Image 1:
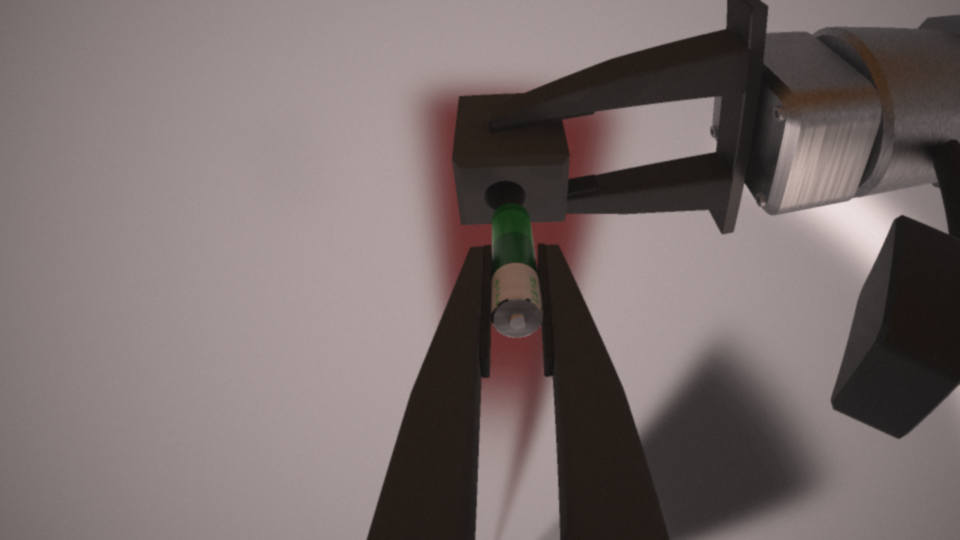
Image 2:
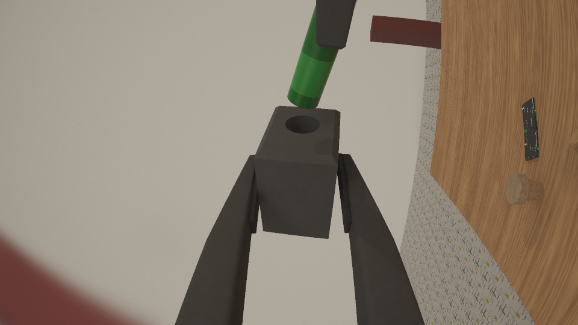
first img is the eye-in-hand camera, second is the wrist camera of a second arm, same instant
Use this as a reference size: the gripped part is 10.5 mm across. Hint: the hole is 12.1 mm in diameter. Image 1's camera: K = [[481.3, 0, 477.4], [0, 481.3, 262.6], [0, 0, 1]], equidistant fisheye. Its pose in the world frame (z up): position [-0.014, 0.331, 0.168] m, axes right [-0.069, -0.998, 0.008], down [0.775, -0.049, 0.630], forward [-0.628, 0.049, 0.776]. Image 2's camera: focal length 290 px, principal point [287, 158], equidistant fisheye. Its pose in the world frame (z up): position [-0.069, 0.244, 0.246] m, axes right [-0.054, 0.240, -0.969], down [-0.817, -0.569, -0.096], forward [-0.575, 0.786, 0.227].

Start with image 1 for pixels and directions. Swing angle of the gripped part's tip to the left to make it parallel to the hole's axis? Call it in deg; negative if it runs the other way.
-0.7

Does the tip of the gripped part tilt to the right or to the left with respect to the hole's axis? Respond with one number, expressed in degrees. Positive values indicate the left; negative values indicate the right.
0.7

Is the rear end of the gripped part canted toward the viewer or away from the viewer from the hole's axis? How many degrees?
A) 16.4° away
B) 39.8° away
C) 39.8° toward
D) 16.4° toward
D

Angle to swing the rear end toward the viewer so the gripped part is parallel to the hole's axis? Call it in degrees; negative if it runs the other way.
-16.4
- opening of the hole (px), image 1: [505, 196]
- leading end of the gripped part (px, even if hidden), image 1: [510, 219]
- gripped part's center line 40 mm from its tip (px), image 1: [516, 306]
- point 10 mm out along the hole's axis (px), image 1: [505, 220]
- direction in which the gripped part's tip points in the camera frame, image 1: [0.03, -0.53, 0.85]
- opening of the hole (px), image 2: [302, 123]
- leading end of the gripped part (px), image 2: [302, 100]
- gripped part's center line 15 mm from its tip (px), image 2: [316, 60]
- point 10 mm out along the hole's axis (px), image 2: [302, 98]
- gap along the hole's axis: 9.8 mm
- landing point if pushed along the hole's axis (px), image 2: [302, 126]
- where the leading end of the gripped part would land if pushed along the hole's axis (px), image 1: [510, 196]
